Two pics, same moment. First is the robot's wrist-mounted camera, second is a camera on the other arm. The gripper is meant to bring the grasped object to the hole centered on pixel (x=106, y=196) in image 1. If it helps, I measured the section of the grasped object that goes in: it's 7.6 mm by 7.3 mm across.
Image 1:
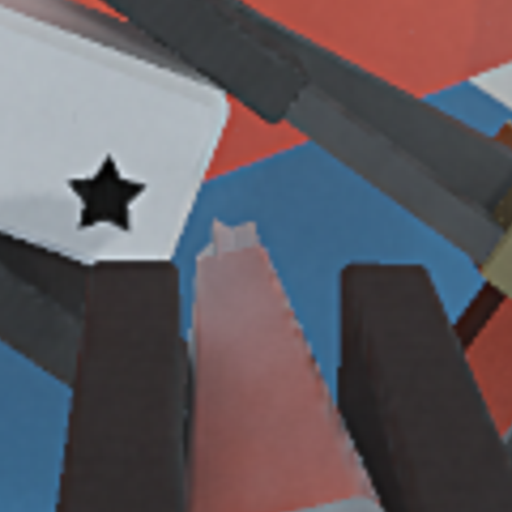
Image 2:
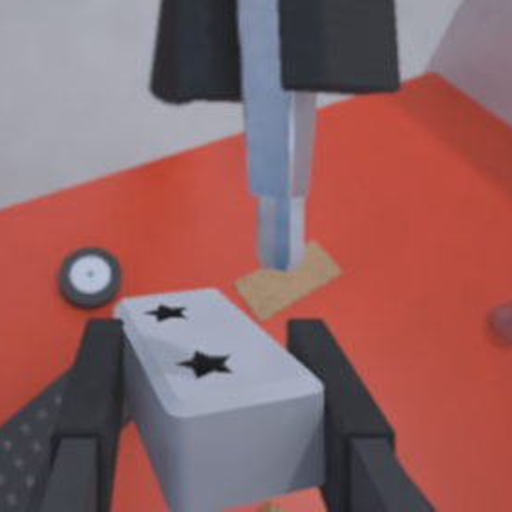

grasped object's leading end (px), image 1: (229, 243)
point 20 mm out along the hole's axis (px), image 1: (103, 277)
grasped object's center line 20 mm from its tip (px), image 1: (244, 326)
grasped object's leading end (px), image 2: (277, 267)
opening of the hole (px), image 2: (206, 363)
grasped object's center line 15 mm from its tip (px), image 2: (278, 171)
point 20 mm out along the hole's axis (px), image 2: (203, 245)
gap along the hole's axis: 18.8 mm
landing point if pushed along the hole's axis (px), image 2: (281, 391)
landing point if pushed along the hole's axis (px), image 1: (216, 171)
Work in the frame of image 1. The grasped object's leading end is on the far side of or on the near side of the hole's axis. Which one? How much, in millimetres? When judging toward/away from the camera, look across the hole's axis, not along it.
2.0 mm to the near side
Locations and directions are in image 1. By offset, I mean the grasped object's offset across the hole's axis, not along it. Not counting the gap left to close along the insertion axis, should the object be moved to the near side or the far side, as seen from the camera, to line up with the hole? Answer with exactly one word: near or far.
far
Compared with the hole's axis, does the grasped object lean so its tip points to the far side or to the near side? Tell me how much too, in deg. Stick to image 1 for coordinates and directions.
4.8 deg to the far side
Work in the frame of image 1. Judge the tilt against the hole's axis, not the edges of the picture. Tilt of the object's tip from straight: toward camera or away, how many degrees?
Away, 4.8°
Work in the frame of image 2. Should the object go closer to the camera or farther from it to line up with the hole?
Farther
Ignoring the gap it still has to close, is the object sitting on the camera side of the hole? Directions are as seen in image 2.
Yes
